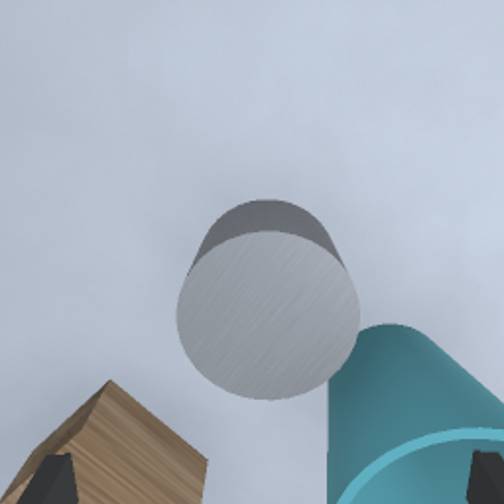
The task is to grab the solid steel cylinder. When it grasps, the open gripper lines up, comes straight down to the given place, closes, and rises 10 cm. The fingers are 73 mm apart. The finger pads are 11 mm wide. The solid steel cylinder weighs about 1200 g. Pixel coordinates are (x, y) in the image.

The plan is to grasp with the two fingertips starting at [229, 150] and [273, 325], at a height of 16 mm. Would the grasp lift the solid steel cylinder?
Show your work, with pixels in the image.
Way in: a finger hits the solid steel cylinder at [291, 373].
Answer: No
